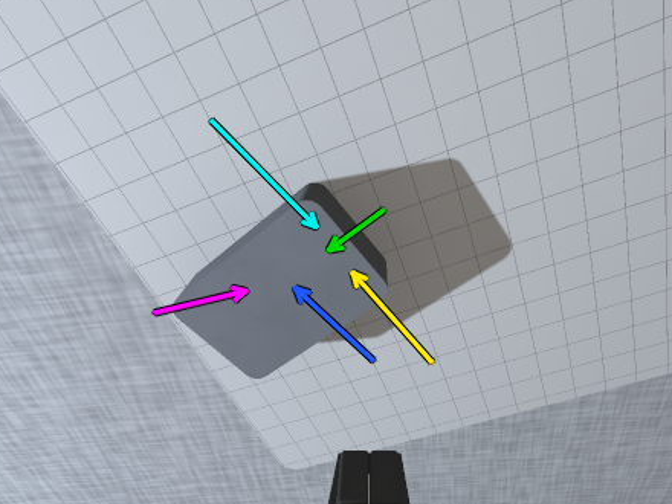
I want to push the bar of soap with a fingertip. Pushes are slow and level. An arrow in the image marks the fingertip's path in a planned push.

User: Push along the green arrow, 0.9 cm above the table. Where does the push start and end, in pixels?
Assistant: From [383, 210] to [329, 250]

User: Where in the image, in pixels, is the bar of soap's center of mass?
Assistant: [284, 286]

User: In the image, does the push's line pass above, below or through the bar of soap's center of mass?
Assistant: Through it

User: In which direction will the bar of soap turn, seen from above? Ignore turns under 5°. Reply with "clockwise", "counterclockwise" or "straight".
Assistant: straight
